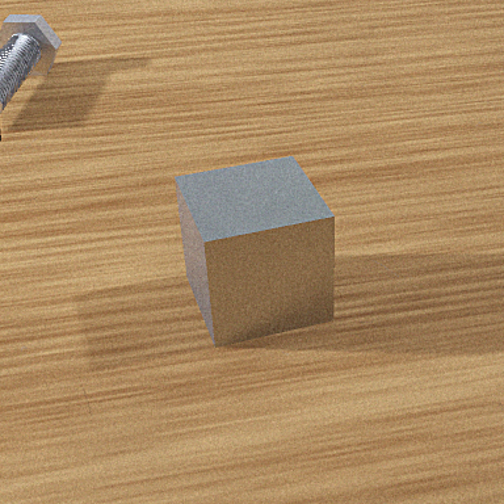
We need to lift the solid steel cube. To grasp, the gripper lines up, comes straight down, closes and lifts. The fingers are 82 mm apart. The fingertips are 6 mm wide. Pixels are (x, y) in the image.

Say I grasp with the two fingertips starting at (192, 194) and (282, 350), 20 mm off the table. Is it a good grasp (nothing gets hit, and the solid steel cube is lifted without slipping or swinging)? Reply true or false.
true
